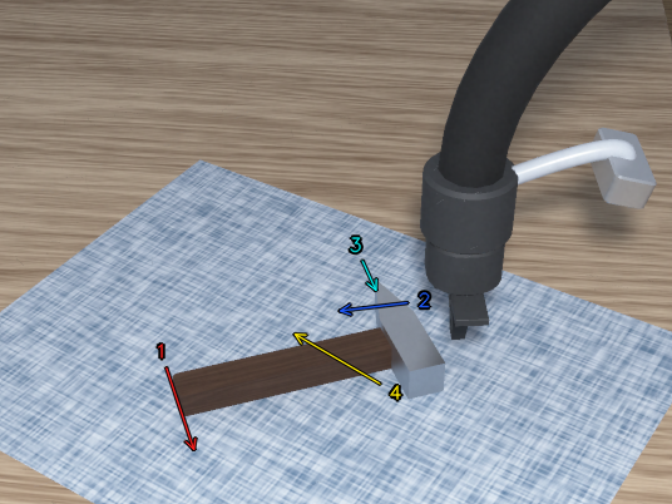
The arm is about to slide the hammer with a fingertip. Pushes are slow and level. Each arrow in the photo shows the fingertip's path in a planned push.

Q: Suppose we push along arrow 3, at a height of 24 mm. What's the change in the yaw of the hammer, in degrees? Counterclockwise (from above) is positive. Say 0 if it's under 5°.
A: 0
